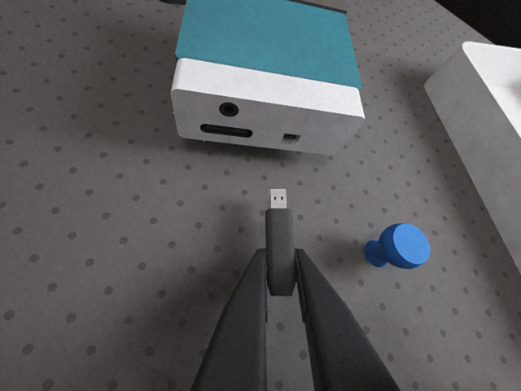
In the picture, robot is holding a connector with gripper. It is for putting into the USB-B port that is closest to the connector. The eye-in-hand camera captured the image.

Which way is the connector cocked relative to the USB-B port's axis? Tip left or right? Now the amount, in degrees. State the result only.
0°

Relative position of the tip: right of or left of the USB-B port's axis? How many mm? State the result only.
8 mm left

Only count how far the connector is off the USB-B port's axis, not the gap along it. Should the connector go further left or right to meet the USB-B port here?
right

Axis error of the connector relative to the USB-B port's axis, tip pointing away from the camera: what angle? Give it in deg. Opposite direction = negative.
0

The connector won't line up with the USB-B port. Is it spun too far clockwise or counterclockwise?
It's spun 11° too far counterclockwise.

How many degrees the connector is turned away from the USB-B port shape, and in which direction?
11° counterclockwise

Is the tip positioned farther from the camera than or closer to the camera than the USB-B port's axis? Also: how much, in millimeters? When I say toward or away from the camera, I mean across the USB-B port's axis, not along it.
9 mm farther

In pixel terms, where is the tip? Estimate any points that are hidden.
(277, 191)

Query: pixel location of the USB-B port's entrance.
(290, 139)

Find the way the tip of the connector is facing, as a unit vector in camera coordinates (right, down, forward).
[0.00, -0.91, 0.41]

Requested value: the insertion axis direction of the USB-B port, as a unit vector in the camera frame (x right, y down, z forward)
[0.00, -0.91, 0.41]

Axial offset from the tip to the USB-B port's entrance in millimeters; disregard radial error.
28 mm

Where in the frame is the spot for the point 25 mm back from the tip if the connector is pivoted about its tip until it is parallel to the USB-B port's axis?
(279, 236)

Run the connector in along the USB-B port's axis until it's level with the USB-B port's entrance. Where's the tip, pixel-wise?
(276, 149)

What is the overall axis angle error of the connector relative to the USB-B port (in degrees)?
0
